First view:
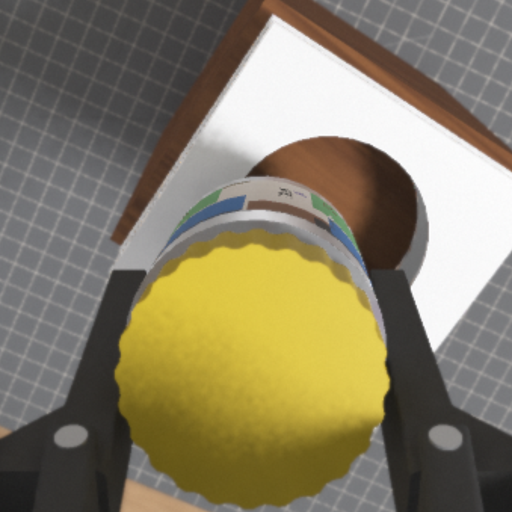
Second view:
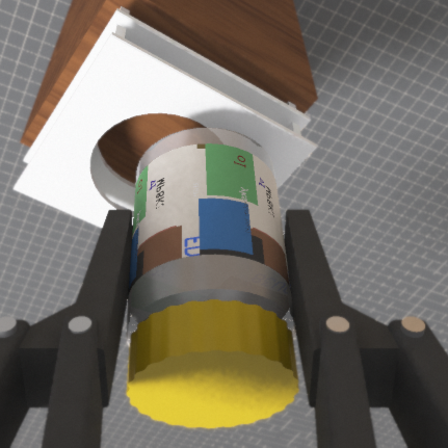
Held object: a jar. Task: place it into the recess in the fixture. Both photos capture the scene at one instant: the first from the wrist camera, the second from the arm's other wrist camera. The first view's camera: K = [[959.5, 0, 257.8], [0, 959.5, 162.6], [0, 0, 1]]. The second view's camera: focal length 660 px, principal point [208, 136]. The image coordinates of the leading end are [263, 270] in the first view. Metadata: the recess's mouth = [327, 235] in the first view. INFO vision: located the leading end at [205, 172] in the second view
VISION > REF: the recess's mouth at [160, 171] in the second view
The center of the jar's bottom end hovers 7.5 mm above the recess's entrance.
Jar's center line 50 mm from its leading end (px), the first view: [255, 341]
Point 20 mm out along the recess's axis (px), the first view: [333, 266]
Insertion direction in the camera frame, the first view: [0.01, -0.24, 0.97]
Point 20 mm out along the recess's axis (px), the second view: [157, 215]
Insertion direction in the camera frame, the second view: [-0.01, -0.60, 0.80]
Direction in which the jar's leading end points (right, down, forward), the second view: [-0.03, -0.69, 0.72]
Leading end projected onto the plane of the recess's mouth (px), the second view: [205, 157]
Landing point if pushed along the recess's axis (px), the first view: [263, 258]

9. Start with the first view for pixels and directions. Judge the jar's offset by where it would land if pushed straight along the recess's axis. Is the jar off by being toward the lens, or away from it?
Away from the lens, 4.1 mm.

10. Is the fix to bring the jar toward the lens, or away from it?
Toward the lens, 4.1 mm.

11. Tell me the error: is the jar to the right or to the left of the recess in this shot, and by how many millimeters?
To the left, 14.5 millimeters

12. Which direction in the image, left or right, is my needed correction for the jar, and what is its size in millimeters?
Right, 14.5 mm

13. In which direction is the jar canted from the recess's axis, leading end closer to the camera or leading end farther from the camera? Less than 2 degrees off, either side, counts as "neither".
Farther

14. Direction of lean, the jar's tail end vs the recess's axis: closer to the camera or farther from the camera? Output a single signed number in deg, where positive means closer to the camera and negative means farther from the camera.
7

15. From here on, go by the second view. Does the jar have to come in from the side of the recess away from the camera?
No

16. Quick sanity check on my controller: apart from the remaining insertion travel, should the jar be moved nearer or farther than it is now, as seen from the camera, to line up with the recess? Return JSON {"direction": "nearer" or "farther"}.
{"direction": "farther"}
